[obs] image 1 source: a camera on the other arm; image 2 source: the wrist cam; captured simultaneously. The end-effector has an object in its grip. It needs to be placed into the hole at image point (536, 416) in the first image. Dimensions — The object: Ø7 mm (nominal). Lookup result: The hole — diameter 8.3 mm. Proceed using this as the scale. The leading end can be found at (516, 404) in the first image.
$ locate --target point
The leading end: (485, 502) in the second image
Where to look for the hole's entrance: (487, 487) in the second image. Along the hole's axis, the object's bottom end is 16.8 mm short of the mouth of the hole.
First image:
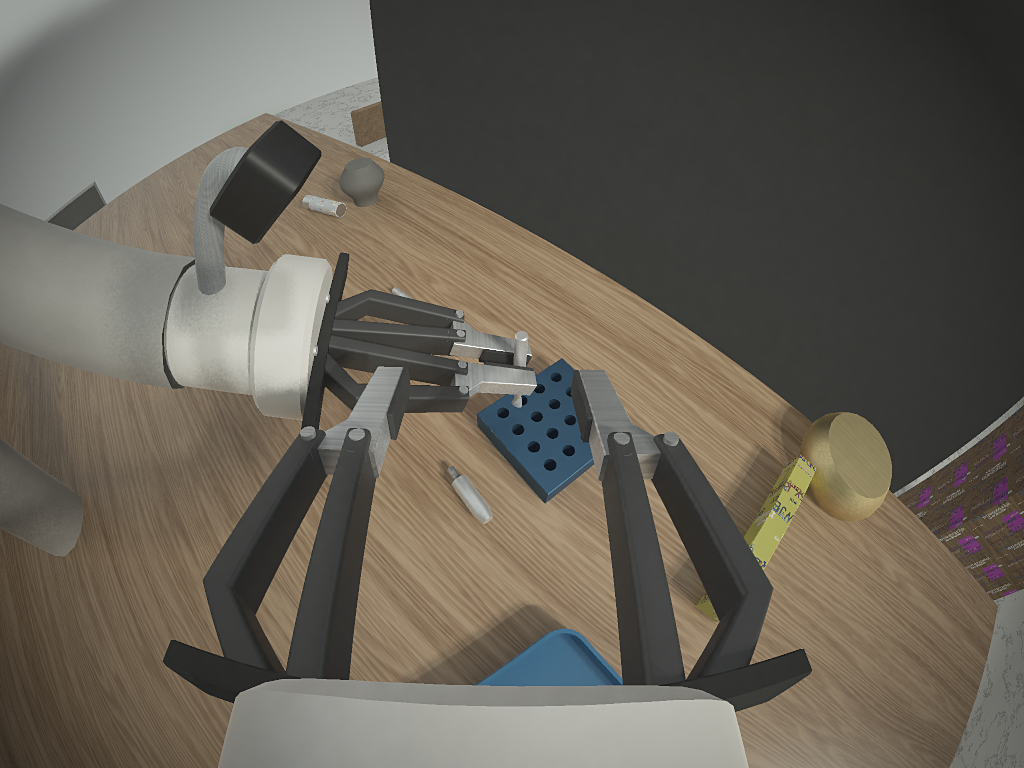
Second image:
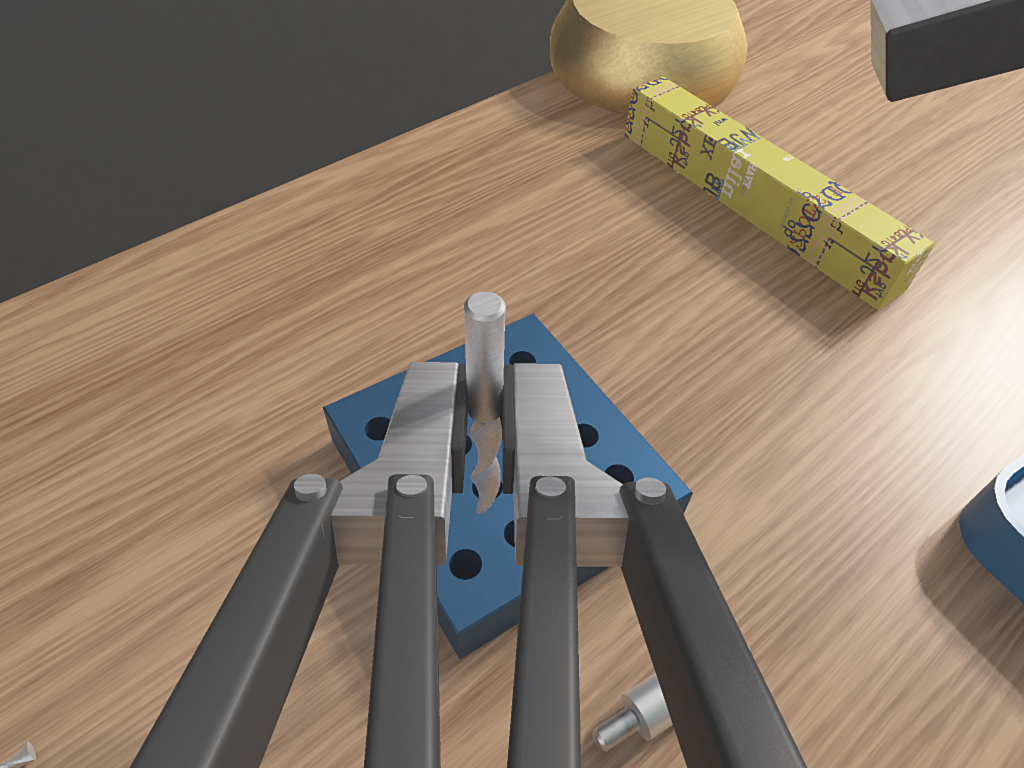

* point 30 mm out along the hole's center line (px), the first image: (540, 392)
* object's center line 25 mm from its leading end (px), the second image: (485, 443)
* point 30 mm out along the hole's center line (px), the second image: (487, 421)
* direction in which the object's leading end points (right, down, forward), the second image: [-0.03, 0.62, 0.78]
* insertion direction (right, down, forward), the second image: [-0.03, 0.62, 0.78]
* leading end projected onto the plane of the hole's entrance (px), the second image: (485, 535)
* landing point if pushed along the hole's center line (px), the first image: (515, 418)
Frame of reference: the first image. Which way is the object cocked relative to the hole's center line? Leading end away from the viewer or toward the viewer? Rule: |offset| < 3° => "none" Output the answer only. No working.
none
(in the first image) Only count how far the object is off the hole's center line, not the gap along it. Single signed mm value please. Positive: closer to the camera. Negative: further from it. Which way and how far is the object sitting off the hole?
3
